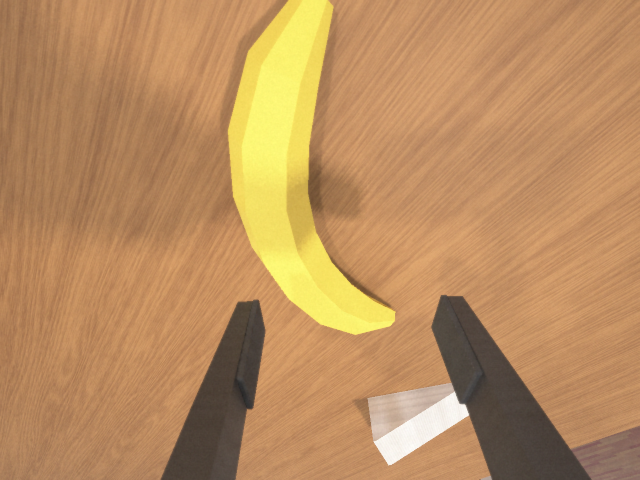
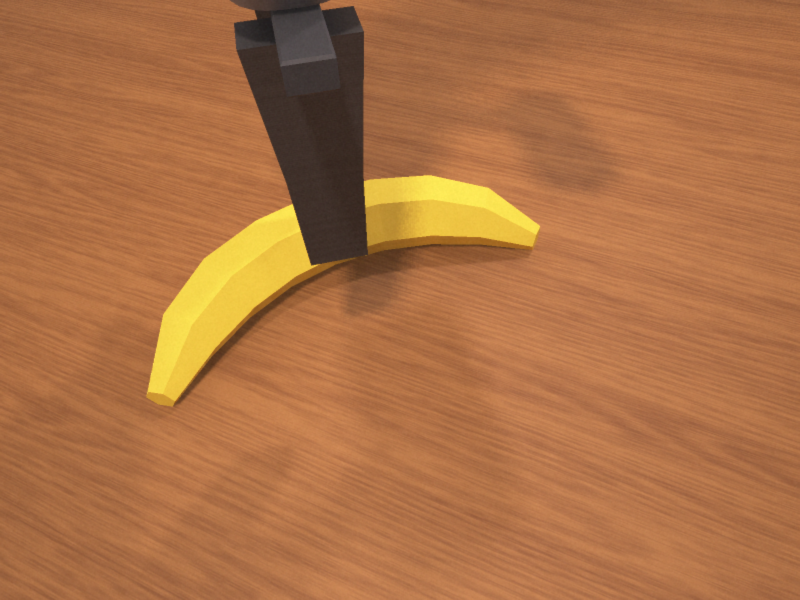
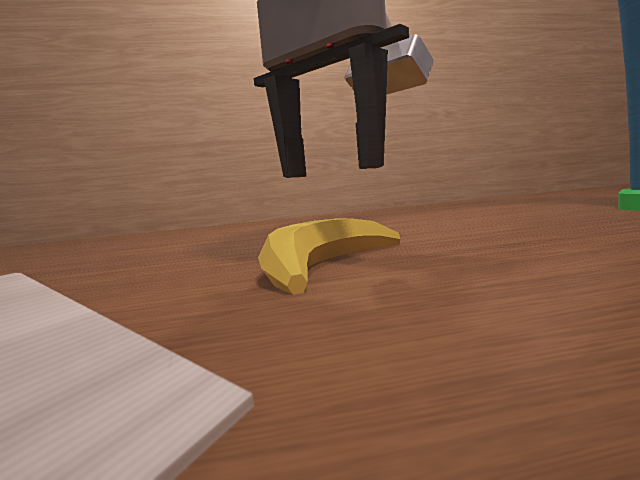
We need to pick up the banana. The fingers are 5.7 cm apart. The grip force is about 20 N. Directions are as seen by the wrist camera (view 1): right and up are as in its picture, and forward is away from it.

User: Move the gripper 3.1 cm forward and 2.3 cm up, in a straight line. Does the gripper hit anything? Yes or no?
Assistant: Yes

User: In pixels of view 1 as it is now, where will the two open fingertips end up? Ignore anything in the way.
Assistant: (275, 244) and (407, 240)

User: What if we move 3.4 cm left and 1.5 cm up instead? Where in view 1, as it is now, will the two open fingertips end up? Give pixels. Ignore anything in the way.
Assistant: (159, 270) and (331, 266)

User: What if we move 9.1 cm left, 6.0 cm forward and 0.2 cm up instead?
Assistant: (112, 284) and (220, 281)

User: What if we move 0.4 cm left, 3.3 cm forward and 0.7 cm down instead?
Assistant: (268, 311) and (398, 308)

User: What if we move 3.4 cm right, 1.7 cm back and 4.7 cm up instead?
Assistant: (376, 161) and (585, 155)
